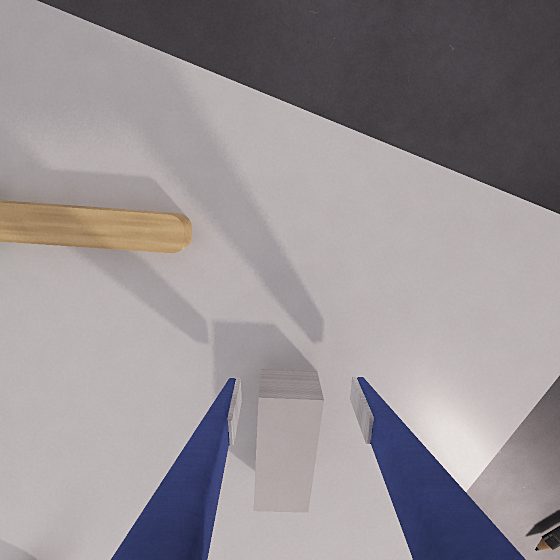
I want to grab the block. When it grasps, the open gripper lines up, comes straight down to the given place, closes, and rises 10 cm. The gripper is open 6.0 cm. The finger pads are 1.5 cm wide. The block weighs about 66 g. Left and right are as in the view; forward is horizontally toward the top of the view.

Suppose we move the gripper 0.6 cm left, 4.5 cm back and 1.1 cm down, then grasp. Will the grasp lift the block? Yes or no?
Yes
